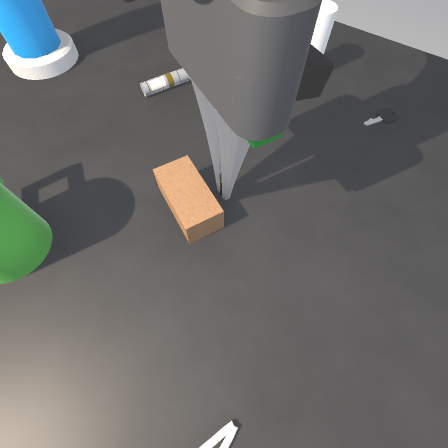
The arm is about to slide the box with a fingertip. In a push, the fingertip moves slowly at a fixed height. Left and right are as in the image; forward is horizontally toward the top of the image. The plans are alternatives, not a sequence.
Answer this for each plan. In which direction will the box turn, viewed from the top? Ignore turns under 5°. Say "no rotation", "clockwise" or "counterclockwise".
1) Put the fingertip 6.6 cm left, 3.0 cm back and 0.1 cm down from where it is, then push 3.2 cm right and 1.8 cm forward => no rotation
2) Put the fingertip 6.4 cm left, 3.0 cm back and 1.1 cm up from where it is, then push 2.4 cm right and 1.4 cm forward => no rotation
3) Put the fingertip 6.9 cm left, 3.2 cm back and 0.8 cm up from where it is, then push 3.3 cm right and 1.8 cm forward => no rotation
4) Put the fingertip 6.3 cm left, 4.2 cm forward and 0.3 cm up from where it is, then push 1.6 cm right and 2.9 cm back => no rotation
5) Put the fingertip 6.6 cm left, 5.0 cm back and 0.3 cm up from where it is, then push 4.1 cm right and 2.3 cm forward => counterclockwise
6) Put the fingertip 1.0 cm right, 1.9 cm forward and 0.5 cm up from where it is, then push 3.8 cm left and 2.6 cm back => no rotation
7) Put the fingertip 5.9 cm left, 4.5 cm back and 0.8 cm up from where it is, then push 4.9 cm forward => clockwise
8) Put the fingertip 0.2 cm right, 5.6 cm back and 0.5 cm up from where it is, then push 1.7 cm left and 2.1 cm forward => no rotation
